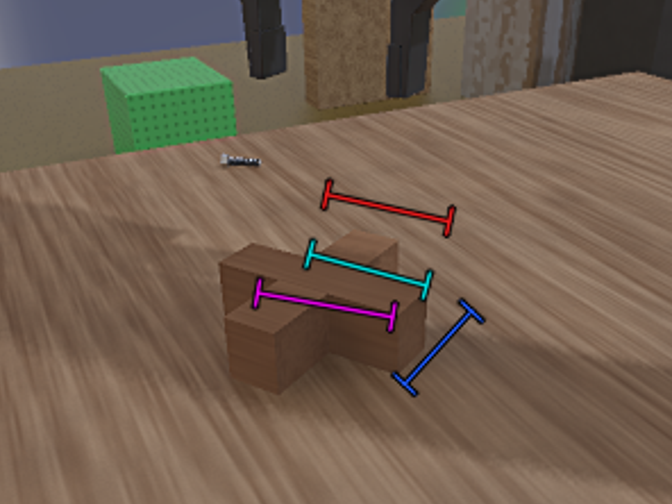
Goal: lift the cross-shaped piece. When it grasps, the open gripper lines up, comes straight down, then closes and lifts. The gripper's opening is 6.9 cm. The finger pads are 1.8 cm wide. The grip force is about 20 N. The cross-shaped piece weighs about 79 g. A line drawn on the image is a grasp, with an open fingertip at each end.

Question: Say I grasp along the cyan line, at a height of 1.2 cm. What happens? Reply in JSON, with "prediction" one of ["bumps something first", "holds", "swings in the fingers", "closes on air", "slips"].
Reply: {"prediction": "holds"}
